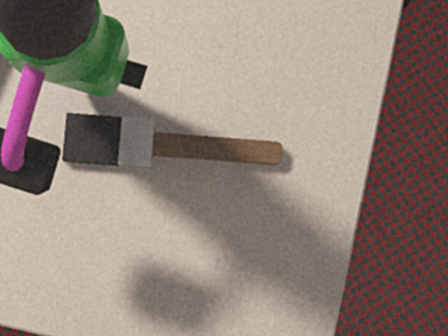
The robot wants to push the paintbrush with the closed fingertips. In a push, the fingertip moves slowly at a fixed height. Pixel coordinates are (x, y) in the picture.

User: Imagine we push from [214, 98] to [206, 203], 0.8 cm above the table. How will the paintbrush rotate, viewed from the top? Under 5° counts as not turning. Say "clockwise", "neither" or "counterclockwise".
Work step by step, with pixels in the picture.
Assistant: In the picture, it goes mostly down.
The center of mass is at [155, 144].
The push's line passes right of the center of mass.
Pushing down, right of the center of mass, turns it clockwise.
Answer: clockwise
